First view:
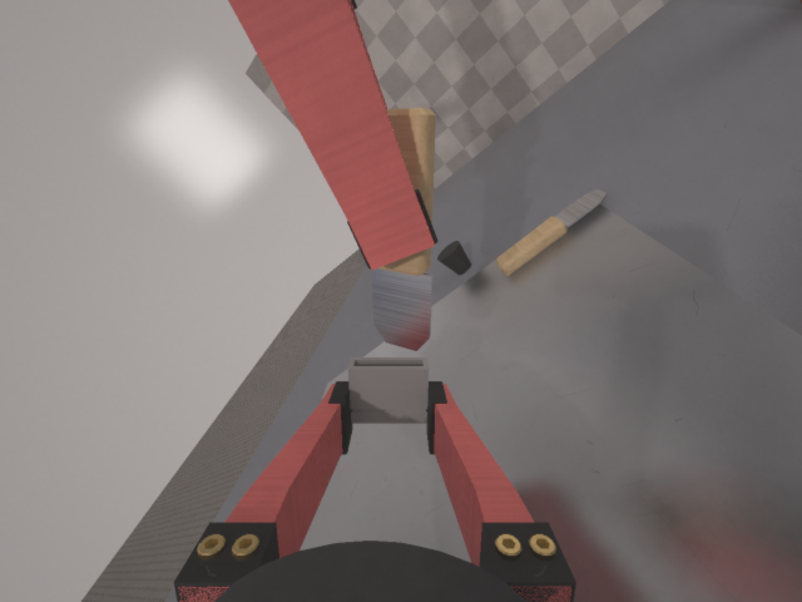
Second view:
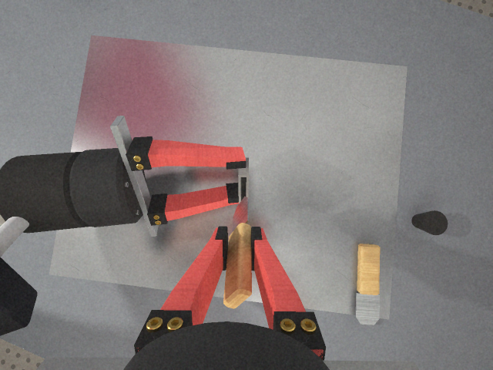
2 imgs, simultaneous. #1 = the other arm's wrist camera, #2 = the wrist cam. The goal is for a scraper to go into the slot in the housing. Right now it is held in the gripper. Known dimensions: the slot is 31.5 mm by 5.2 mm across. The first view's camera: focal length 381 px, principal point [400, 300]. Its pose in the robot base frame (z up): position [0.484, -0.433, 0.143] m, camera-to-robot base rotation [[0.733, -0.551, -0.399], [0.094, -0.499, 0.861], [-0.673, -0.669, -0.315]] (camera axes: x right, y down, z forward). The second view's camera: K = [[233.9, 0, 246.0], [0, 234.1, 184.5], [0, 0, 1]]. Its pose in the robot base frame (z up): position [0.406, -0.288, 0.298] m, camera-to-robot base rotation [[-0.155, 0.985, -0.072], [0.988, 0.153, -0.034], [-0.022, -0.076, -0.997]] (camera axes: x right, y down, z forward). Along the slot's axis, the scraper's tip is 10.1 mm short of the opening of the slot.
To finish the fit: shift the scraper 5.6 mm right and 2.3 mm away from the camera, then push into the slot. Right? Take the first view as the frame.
Not yet. That move goes the wrong way. Roll the scraper 29° counterclockwise, as seen from its rear end. Shift the scraper 5.6 mm left and 2.3 mm away from the camera. Then slide it straight in.
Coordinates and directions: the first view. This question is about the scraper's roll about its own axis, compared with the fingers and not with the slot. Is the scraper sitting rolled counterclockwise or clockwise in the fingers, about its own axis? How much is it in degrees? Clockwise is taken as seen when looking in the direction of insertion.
29° clockwise
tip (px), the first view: [401, 346]
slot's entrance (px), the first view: [388, 363]
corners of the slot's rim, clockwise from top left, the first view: [354, 360], [422, 360], [423, 366], [353, 366]
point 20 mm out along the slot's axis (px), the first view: [388, 324]
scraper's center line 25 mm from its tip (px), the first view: [401, 294]
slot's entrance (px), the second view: [243, 190]
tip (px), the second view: [241, 201]
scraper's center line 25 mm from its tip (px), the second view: [240, 221]
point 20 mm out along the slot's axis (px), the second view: [243, 204]
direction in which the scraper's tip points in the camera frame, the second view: [0.01, -0.62, 0.79]
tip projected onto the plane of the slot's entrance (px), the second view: [241, 194]
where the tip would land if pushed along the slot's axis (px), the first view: [401, 365]
